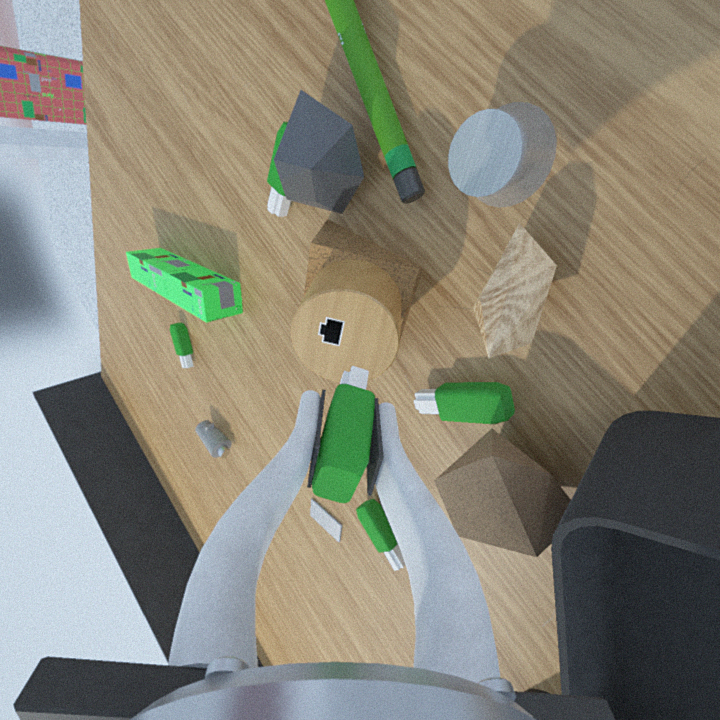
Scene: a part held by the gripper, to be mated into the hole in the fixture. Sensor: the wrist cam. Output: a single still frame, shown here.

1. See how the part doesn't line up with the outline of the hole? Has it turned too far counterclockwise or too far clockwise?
clockwise
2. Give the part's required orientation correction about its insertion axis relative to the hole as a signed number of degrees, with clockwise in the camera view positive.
-5.1°
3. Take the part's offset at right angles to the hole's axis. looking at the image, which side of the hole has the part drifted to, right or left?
right
